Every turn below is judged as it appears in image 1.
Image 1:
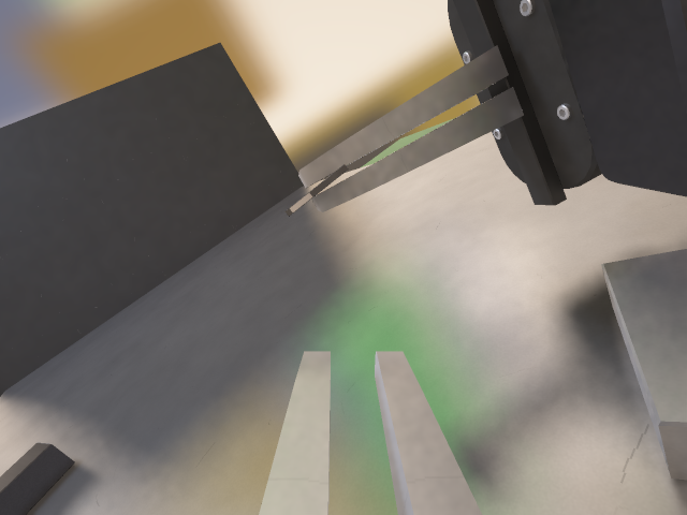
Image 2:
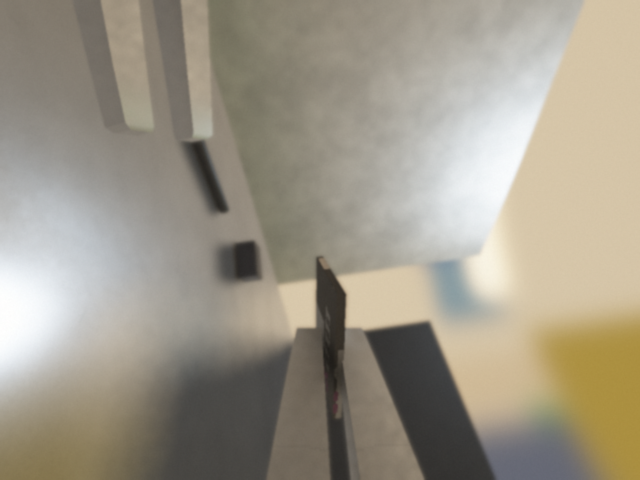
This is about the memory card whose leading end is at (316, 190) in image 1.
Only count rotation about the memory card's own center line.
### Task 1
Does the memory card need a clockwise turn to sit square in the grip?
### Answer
yes
